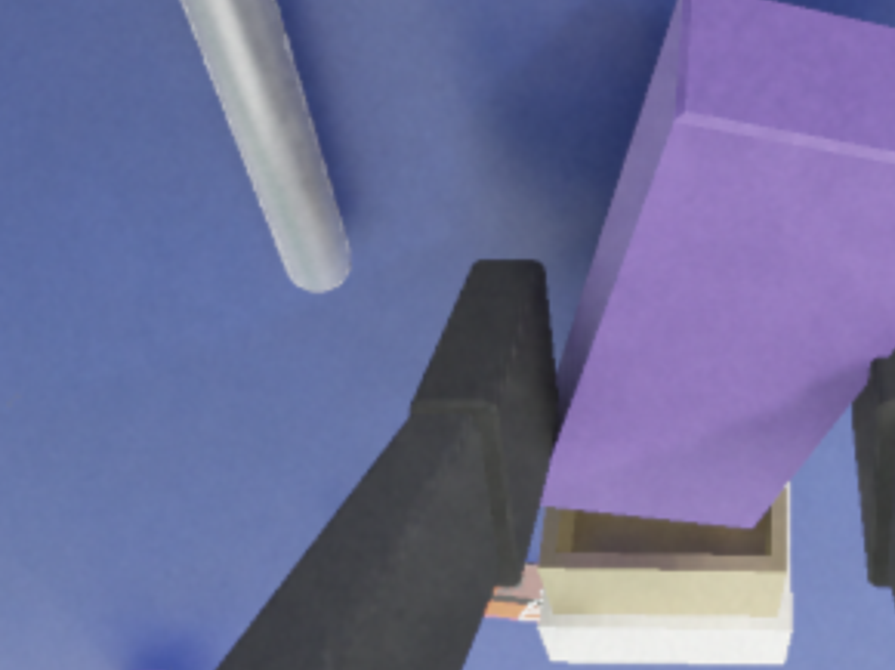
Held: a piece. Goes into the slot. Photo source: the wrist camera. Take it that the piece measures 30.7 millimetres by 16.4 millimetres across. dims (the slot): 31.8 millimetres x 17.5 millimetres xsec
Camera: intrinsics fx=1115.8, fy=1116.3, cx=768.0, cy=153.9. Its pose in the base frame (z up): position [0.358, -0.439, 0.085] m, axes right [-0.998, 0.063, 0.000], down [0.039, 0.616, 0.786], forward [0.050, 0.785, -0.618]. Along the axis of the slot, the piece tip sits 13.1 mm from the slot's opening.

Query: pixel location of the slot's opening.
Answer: (667, 496)
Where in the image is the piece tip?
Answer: (648, 462)
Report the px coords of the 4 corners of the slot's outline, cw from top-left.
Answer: (568, 440), (770, 444), (770, 555), (555, 552)
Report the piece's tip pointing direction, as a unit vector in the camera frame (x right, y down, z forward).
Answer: [-0.29, 0.60, 0.74]
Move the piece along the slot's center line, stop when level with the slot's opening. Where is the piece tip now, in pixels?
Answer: (651, 496)
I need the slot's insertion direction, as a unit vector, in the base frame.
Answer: [0.11, 0.99, 0.00]
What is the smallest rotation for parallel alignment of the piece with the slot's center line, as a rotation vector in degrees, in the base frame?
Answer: [-1, 0, 14]
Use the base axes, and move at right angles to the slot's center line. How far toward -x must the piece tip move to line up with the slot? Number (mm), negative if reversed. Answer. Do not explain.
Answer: 2.4
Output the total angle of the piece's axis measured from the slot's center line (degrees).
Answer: 14°
